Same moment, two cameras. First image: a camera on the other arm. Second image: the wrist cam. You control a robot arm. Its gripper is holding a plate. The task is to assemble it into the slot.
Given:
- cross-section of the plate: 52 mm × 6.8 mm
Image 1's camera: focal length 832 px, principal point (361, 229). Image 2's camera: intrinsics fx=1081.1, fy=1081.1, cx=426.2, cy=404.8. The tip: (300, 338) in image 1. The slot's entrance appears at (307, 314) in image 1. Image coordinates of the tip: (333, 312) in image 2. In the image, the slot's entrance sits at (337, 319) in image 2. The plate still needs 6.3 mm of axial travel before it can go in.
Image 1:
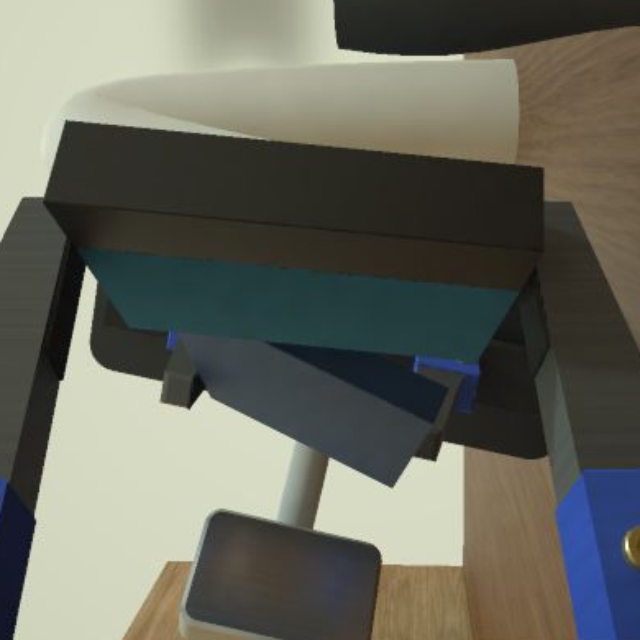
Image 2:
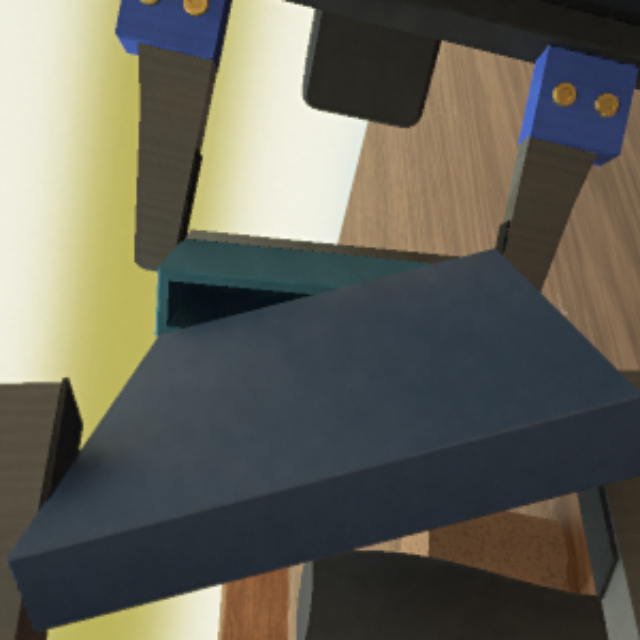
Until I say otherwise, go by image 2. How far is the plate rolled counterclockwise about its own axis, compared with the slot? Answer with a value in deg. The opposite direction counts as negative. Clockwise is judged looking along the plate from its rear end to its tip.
20
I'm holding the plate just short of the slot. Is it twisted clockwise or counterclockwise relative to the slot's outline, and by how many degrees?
Counterclockwise, 20 degrees.
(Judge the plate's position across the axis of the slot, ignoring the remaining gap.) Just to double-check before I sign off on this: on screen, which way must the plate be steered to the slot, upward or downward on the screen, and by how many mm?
Downward, 2.4 mm
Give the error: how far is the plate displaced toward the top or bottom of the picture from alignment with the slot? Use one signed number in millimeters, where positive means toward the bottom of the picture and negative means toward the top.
-2.4 mm
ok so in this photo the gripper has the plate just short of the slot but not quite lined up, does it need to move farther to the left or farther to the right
farther to the right
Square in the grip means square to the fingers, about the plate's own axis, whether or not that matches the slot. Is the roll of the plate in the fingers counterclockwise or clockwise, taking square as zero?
counterclockwise
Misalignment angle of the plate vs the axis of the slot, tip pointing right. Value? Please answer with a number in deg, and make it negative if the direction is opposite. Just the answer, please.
1
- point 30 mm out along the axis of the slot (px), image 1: (310, 363)
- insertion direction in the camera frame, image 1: [0.04, -0.41, -0.91]
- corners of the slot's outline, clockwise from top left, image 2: (168, 280), (504, 312), (498, 356), (166, 326)
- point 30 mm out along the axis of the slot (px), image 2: (341, 367)
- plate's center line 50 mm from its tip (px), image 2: (334, 407)
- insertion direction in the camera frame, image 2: [-0.09, -0.29, 0.95]
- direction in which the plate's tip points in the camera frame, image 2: [-0.08, -0.28, 0.96]
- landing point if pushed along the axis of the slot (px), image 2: (333, 304)
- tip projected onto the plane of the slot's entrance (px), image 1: (299, 327)
